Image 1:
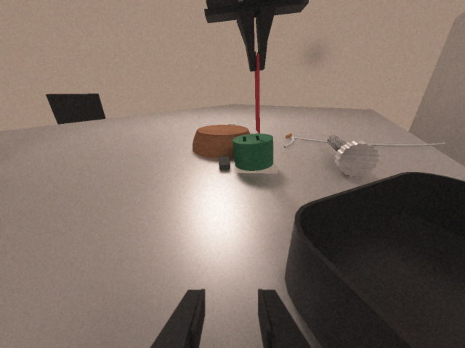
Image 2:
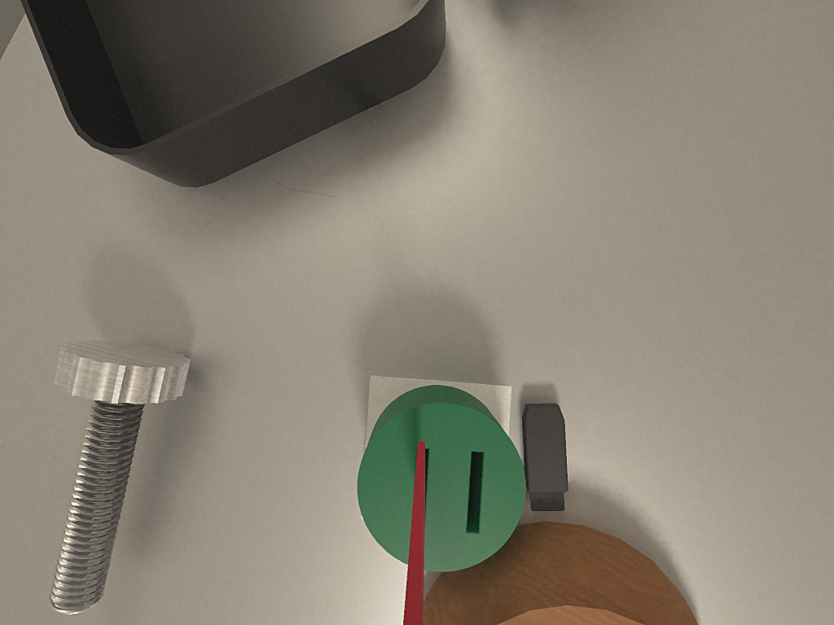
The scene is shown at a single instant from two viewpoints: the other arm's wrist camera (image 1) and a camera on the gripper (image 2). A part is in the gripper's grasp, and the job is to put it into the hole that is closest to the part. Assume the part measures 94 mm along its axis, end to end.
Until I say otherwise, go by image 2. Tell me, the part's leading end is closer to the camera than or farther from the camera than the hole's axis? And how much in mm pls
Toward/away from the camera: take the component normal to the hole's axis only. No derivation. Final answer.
6.9 mm closer

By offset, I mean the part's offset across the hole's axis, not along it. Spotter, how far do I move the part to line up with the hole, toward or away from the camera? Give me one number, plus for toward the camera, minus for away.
-6.9 mm
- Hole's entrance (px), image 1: [257, 137]
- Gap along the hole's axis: 11.1 mm
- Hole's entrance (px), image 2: [420, 488]
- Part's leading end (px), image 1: [257, 131]
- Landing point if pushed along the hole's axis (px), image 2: [421, 469]

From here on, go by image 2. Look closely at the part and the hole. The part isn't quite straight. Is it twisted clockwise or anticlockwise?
anticlockwise

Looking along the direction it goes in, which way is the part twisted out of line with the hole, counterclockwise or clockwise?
It's twisted 4° counterclockwise out of line.
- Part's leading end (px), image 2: [421, 481]
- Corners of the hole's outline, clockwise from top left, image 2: [417, 448], [429, 449], [424, 529], [412, 528]
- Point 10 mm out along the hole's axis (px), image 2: [420, 500]

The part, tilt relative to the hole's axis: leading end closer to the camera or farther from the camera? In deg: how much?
0 deg

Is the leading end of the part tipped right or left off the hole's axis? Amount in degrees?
2 deg right

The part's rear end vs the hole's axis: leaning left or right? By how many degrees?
2 deg left
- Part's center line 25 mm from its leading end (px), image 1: [257, 113]
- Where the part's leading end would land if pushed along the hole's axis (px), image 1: [258, 138]
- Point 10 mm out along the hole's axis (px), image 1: [257, 131]

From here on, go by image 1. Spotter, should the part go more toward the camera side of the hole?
No

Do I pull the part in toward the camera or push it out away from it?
Push it out away from the camera, 6.9 mm.
